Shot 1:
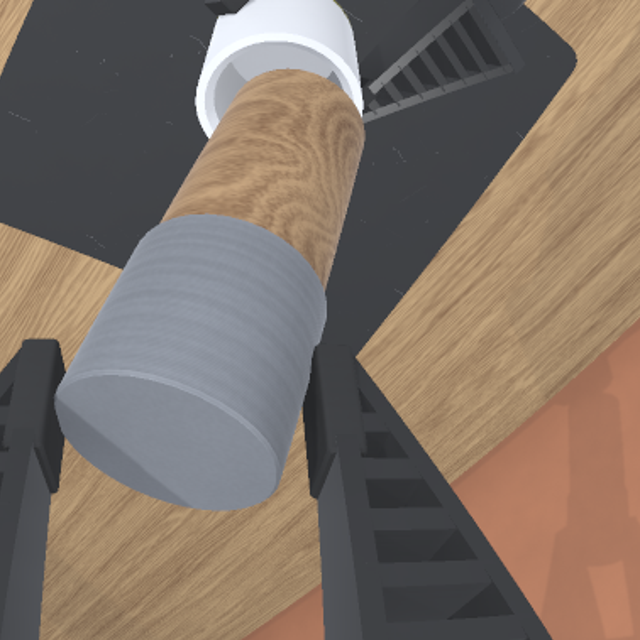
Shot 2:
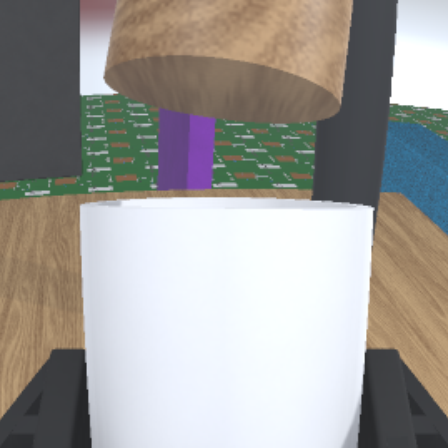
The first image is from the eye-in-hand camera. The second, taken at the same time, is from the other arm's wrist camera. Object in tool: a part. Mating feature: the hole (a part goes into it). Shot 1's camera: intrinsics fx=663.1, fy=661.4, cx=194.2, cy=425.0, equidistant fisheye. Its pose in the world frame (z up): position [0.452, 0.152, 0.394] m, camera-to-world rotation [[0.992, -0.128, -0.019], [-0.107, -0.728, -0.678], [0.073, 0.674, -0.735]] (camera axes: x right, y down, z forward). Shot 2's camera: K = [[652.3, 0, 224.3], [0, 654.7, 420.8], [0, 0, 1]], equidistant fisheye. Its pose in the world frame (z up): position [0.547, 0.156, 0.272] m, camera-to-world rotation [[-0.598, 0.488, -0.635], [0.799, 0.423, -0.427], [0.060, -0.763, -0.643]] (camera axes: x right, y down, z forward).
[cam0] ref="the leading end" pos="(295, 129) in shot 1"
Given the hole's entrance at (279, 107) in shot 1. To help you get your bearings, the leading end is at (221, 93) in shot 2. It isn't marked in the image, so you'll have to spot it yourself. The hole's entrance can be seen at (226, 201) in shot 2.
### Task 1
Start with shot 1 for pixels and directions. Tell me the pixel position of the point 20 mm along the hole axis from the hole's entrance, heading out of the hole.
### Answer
(275, 151)
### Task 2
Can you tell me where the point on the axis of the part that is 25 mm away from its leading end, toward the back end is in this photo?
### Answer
(269, 193)
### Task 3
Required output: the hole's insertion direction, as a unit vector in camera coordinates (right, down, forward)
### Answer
[0.13, -0.84, 0.53]
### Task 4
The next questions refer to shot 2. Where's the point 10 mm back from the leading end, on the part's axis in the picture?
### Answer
(232, 23)
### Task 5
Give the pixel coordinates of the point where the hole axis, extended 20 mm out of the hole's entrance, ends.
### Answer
(227, 57)
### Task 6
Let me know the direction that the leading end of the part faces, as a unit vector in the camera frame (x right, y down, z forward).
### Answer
[-0.13, 0.96, 0.23]
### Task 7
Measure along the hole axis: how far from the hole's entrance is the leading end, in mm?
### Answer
14.3 mm
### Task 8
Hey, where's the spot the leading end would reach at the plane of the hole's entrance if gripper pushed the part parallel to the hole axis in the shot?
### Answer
(220, 202)
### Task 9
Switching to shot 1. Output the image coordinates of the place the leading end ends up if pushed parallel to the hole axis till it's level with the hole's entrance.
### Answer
(297, 99)
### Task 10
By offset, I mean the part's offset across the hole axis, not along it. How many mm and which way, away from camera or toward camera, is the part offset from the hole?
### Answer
2.5 mm toward the camera.
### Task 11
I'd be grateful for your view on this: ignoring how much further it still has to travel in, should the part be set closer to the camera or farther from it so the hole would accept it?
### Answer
farther
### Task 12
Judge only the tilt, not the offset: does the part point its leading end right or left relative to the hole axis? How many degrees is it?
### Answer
11 deg right
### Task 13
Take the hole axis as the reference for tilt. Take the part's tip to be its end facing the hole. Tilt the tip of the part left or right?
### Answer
Left
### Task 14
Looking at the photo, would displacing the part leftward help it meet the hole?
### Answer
Yes
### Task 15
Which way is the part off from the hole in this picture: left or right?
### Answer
right
